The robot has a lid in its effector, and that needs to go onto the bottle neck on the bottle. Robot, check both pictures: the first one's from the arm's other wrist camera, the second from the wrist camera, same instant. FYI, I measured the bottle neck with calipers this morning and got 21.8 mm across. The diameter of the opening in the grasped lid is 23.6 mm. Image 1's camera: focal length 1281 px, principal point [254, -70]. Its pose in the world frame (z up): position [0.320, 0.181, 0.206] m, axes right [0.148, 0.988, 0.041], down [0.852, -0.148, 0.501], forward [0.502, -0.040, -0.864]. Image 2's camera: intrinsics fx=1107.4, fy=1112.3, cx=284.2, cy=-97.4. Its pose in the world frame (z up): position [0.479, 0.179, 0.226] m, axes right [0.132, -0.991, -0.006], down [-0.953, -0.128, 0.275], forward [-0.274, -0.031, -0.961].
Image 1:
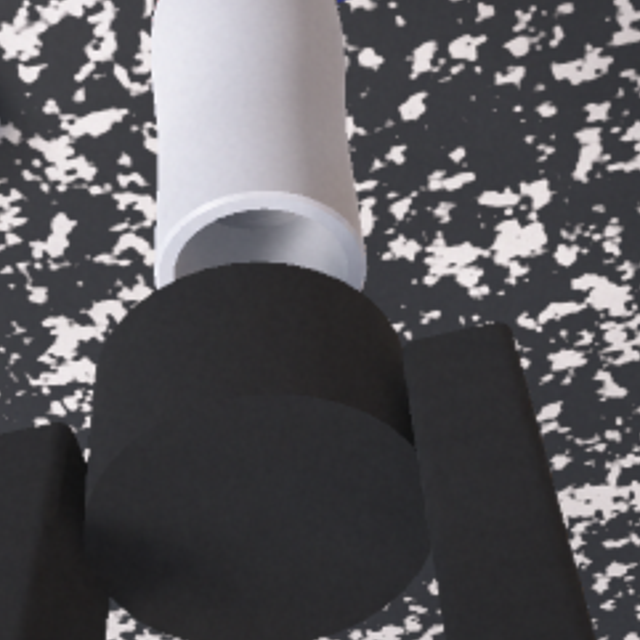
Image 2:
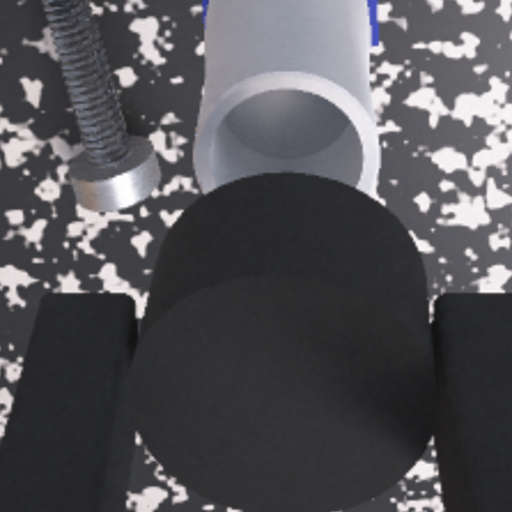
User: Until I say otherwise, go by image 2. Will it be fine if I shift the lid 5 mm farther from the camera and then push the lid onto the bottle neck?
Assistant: Not yet. That move goes the wrong way. Tilt the lid's rear end 2.7° right and 4.9° closer to the camera, pivoting on its leading end. Shift the lid 5 mm closer to the camera. Then push it straight on.
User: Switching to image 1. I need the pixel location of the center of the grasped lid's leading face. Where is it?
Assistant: [251, 385]
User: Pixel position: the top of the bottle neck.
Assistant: [261, 275]
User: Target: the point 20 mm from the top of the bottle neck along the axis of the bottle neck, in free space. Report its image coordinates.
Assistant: [271, 440]
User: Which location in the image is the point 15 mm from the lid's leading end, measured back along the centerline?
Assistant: [262, 527]
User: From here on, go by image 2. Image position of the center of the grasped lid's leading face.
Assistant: [290, 286]
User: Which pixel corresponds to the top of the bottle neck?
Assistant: [286, 159]
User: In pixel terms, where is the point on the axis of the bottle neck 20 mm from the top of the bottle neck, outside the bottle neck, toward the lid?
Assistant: [285, 260]
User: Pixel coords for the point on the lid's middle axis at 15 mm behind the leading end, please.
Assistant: [281, 400]
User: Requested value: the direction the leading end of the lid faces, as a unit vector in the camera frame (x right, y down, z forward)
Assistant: [0.05, -0.36, 0.93]
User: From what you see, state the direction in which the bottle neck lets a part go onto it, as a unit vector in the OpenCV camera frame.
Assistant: [0.01, -0.28, 0.96]
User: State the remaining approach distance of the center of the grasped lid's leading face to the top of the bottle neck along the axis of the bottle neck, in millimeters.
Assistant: 18 mm
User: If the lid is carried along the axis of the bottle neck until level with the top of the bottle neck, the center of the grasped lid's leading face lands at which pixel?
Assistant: [290, 195]
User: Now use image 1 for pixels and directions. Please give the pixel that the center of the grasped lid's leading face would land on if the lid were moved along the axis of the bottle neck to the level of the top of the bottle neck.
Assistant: [244, 243]
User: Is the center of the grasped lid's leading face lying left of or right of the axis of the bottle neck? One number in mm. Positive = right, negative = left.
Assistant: -2
